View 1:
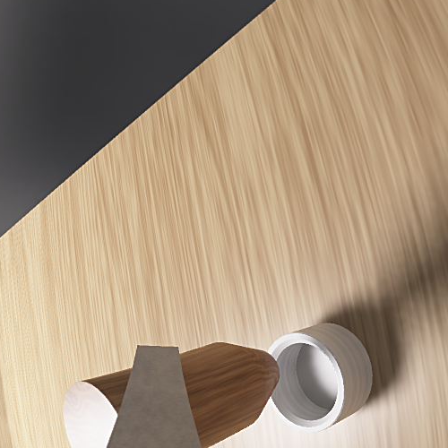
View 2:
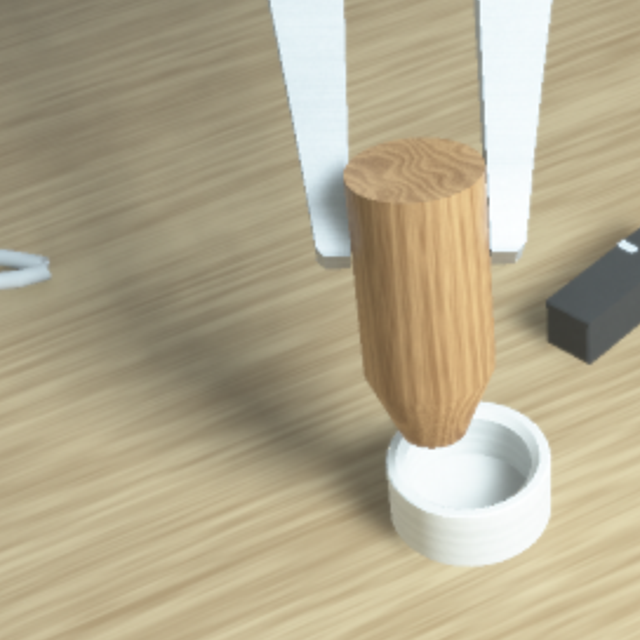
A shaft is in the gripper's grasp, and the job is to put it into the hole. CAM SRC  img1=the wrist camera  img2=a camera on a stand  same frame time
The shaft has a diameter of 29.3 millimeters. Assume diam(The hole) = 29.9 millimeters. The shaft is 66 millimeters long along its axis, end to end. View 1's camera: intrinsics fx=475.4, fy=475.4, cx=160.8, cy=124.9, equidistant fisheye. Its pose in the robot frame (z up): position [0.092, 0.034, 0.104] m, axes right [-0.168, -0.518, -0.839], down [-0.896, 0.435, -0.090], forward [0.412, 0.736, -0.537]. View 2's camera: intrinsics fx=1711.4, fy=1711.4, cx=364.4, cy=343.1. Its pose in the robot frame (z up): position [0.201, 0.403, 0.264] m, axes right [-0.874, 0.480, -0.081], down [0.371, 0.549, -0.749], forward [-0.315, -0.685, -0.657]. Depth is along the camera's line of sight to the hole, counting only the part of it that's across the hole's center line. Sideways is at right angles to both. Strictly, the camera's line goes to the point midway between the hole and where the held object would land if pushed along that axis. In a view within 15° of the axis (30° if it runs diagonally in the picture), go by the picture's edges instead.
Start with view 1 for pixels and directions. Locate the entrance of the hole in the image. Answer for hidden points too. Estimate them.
(300, 383)
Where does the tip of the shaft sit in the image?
(261, 370)
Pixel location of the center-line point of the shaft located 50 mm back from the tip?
(144, 419)
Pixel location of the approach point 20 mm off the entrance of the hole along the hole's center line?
(260, 399)
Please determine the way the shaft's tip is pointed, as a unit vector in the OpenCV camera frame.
[0.75, 0.09, 0.65]
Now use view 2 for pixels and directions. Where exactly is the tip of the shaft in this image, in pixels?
(434, 429)
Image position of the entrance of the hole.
(467, 456)
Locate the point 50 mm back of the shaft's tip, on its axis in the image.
(419, 236)
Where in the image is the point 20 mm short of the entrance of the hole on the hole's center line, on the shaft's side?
(463, 394)
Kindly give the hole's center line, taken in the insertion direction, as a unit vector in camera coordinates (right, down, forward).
[0.08, 0.75, 0.66]
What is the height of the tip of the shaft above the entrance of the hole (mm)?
15.4 mm
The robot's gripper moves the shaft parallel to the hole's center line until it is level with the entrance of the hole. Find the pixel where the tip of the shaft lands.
(437, 476)
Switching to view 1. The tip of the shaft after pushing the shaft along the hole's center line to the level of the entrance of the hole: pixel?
(292, 360)
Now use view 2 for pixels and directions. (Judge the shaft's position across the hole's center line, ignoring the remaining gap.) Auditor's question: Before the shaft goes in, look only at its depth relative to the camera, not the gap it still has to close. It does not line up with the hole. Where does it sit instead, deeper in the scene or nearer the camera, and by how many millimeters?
Nearer the camera, 5.9 mm
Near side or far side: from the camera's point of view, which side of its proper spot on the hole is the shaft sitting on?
Near side
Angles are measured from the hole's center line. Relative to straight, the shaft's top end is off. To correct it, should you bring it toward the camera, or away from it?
toward
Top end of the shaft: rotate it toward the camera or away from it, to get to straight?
Toward
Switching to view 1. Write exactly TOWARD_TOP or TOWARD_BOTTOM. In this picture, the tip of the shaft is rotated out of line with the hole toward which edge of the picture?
TOWARD_TOP
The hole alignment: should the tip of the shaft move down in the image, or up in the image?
down
